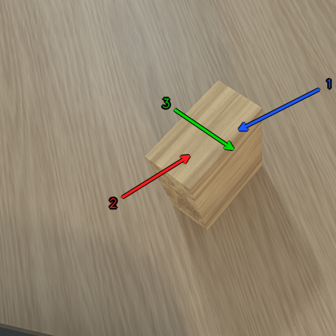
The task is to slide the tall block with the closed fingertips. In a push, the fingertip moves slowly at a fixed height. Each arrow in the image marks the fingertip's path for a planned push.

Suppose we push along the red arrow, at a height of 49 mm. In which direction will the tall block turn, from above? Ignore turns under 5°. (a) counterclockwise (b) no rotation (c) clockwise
b
